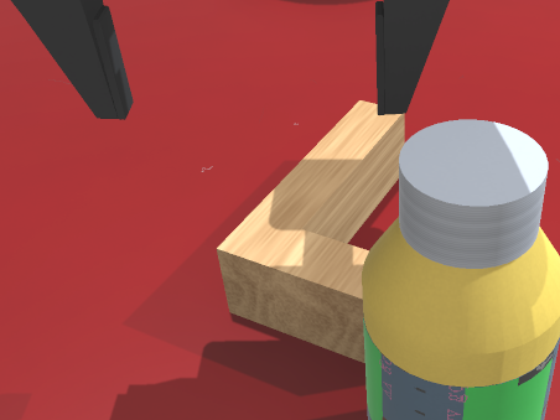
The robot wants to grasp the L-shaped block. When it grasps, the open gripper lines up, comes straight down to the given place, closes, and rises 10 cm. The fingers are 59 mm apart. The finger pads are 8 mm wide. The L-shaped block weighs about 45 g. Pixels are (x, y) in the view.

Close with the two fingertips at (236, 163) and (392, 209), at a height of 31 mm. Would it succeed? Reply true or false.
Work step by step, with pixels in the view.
Way in: clear.
Between the pads: nothing. They close 3 mm short of it.
Answer: false
